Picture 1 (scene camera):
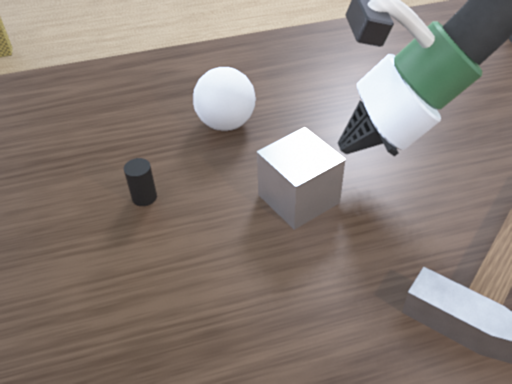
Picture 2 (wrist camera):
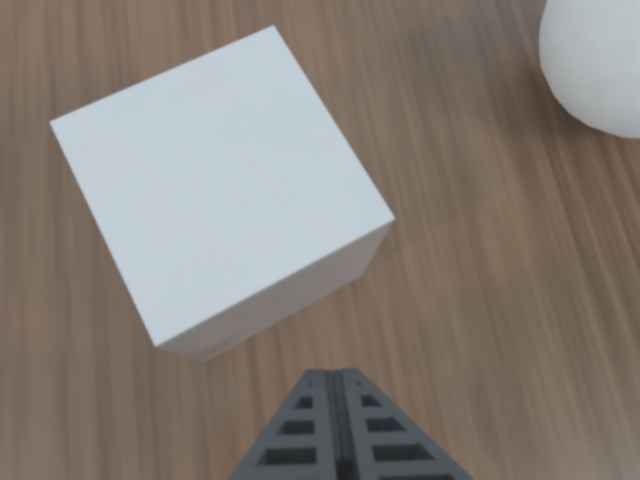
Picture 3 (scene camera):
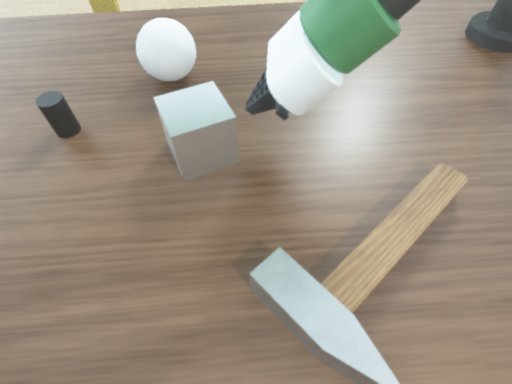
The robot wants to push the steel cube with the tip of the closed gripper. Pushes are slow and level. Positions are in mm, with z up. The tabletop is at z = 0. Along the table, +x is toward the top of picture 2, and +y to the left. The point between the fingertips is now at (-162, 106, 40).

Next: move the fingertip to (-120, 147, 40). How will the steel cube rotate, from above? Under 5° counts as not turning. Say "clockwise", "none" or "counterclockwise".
clockwise

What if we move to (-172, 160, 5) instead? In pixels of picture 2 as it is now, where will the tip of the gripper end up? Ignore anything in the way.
(150, 421)

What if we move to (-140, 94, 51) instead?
(384, 293)
